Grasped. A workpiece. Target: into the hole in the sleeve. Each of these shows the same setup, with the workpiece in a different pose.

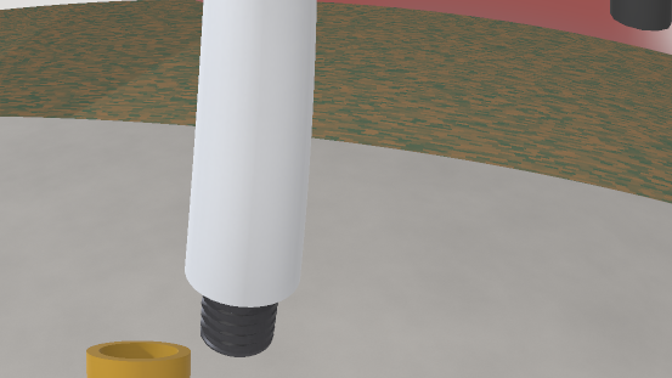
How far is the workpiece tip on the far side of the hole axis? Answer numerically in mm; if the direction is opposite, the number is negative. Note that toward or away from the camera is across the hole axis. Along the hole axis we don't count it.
0
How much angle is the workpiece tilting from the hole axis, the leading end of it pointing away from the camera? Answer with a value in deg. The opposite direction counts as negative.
31
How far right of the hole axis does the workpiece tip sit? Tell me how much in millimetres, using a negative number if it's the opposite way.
21
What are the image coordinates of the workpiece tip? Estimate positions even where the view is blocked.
[236, 333]
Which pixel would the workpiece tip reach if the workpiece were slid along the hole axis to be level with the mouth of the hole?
[236, 352]

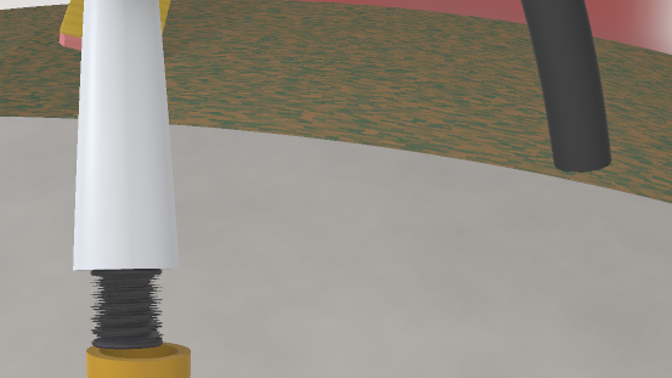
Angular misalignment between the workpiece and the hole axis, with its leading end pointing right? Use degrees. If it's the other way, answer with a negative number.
1
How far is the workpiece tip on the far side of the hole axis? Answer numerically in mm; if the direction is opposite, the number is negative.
2
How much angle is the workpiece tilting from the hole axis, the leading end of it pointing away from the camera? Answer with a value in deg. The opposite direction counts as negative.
-5
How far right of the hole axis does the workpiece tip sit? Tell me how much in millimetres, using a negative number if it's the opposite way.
-2
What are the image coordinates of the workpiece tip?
[127, 345]
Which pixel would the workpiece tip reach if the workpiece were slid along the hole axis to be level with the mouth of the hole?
[127, 348]

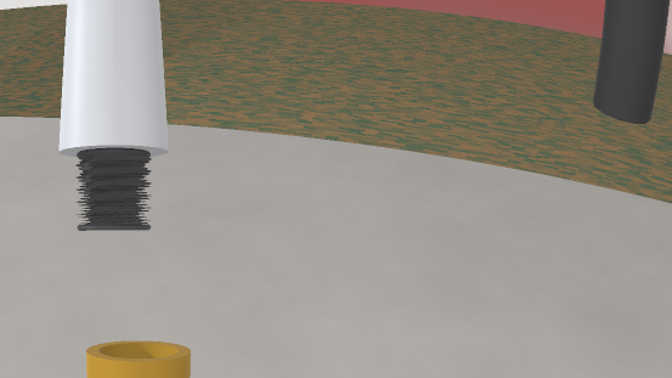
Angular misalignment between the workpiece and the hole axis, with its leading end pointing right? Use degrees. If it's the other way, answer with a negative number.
0
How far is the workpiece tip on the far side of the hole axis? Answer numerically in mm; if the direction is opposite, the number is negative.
-1
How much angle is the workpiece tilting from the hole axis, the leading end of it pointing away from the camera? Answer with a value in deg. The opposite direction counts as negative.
-1
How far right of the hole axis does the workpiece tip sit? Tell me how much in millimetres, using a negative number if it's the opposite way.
-5
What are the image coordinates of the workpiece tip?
[113, 230]
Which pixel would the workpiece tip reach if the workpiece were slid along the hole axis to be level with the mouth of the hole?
[114, 350]

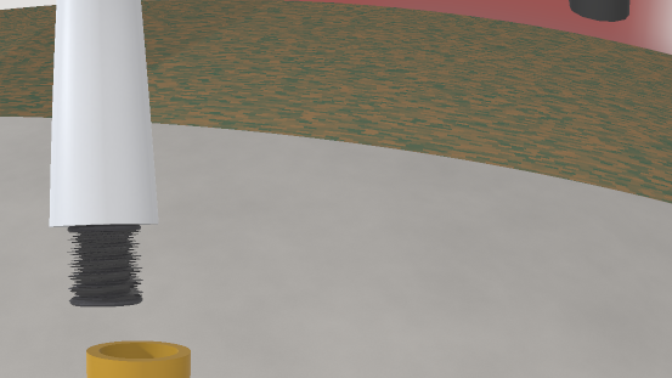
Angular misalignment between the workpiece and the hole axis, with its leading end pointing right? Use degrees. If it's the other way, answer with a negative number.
2
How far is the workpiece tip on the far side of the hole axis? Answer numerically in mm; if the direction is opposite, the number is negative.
-1
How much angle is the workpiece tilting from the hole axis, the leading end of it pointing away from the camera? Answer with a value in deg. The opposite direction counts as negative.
-1
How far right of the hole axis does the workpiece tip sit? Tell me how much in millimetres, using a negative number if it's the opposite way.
-7
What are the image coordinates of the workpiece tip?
[106, 303]
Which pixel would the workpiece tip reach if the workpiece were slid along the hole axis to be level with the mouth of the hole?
[106, 350]

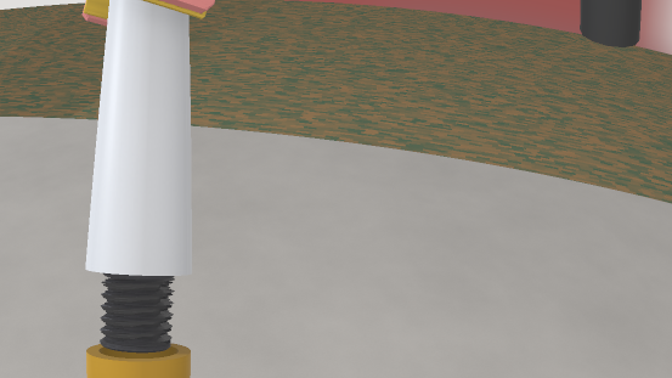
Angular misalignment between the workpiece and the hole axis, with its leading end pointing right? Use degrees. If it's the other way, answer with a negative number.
-2
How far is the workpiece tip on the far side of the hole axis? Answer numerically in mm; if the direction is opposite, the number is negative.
3
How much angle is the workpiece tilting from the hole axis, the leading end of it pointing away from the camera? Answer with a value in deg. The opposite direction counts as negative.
0
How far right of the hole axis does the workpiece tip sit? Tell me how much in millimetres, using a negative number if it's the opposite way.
-1
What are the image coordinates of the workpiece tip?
[135, 345]
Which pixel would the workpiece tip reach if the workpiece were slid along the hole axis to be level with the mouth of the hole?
[135, 347]

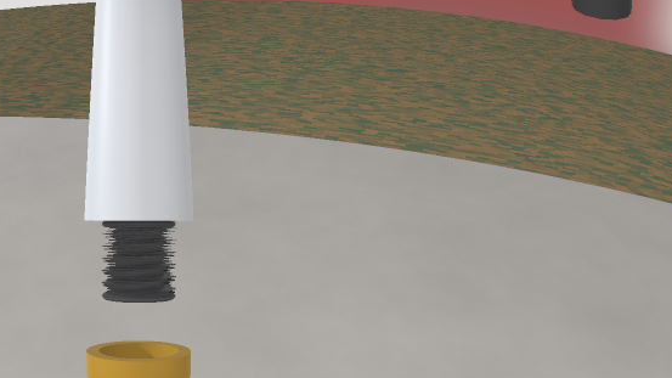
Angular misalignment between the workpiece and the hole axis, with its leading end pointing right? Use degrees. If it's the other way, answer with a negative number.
0
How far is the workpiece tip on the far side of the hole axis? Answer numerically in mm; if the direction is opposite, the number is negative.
0
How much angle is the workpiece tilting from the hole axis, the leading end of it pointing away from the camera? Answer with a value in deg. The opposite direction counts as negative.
0
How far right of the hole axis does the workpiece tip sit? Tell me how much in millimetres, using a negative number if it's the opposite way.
0
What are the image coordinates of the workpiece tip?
[138, 298]
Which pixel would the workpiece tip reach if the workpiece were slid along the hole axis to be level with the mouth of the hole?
[138, 350]

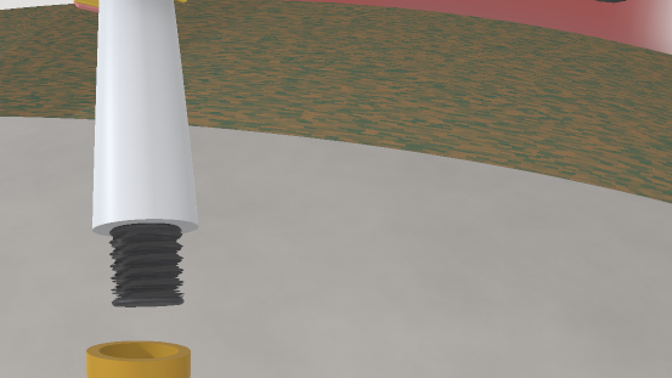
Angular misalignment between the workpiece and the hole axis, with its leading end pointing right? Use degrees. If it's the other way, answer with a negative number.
2
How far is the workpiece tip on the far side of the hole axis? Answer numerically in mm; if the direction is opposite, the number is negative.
1
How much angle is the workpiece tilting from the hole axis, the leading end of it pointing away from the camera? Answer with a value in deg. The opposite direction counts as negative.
-11
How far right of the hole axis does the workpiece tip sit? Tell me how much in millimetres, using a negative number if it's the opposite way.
2
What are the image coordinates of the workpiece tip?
[148, 305]
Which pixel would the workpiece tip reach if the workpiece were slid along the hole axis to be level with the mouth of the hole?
[147, 349]

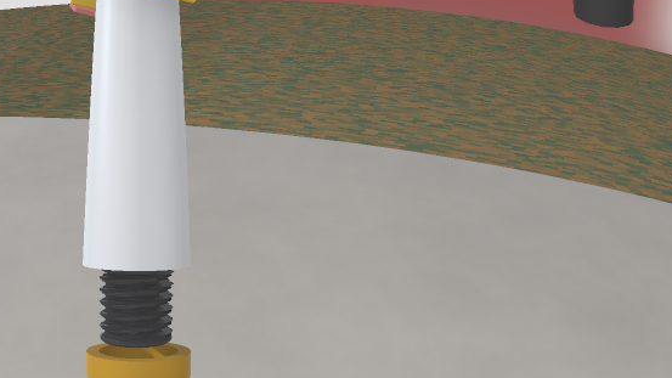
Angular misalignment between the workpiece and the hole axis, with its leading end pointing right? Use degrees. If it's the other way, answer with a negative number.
0
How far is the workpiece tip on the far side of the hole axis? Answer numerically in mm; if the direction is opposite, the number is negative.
2
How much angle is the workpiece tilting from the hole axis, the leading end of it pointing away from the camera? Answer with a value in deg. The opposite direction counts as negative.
3
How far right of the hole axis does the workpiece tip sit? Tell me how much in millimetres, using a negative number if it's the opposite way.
-1
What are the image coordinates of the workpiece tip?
[136, 339]
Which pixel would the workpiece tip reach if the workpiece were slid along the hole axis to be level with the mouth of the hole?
[136, 348]
